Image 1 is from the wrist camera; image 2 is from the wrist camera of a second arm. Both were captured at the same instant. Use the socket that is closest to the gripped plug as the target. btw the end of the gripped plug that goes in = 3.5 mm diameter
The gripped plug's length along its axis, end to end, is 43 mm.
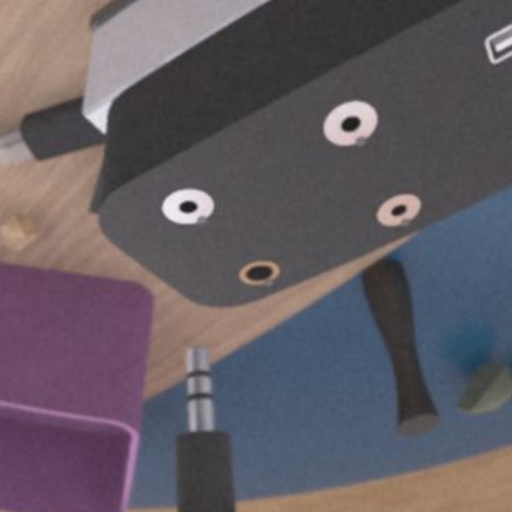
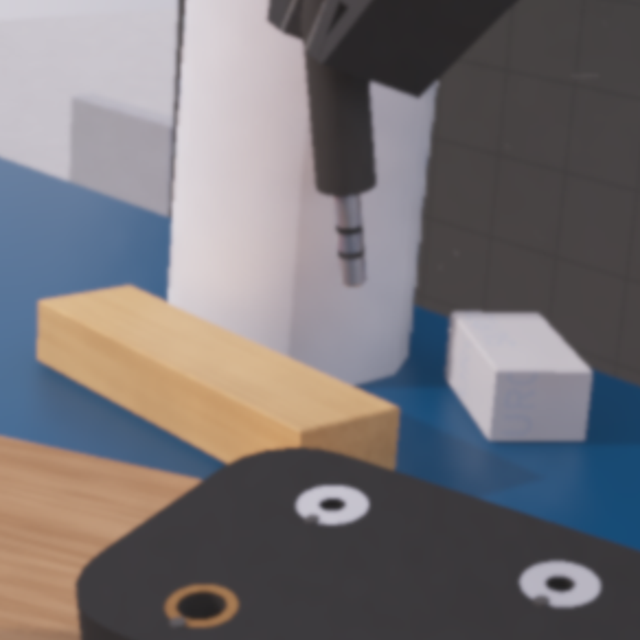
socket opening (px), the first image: [188, 207]
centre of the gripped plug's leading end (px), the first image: [197, 348]
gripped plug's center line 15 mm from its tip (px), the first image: [202, 443]
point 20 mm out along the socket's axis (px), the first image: [194, 293]
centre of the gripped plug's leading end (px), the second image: [353, 283]
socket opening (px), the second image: [332, 504]
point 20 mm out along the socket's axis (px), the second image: [328, 376]
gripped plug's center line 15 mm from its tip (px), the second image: [345, 177]
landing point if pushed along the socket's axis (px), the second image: [359, 497]
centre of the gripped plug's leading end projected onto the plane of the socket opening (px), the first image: [186, 192]
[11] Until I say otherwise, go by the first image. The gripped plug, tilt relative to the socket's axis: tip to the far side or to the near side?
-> near side
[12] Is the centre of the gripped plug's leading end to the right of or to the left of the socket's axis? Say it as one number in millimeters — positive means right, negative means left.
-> -0.1
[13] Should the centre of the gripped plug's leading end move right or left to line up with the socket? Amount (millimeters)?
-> 0.1 mm right
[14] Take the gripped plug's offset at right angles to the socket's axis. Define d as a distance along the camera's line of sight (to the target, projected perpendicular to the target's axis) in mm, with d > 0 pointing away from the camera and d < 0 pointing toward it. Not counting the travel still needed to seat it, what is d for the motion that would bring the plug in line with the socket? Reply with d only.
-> 4.1
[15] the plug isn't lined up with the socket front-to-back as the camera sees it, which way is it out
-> forward, toward the camera
